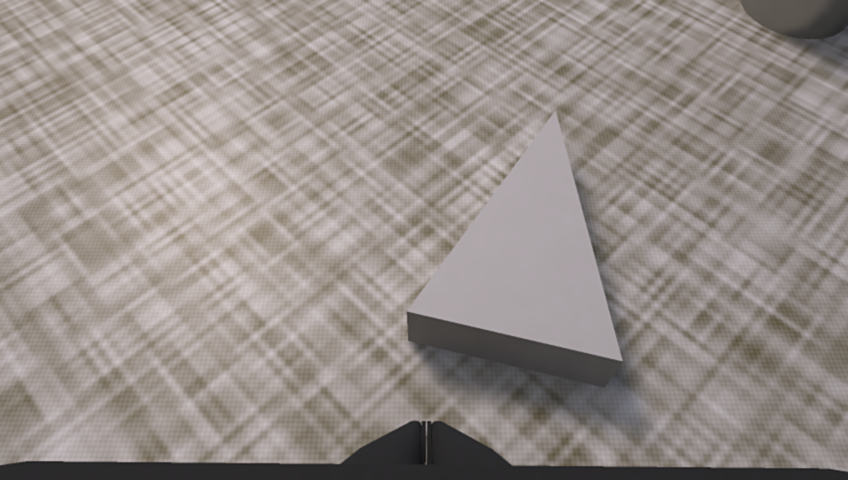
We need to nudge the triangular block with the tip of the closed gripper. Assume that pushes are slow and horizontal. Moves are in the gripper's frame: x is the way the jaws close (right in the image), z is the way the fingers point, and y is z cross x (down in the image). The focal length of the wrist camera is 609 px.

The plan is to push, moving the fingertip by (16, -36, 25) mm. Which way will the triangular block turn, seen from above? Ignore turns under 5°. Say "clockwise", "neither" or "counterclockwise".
clockwise

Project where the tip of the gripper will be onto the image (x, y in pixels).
(481, 296)
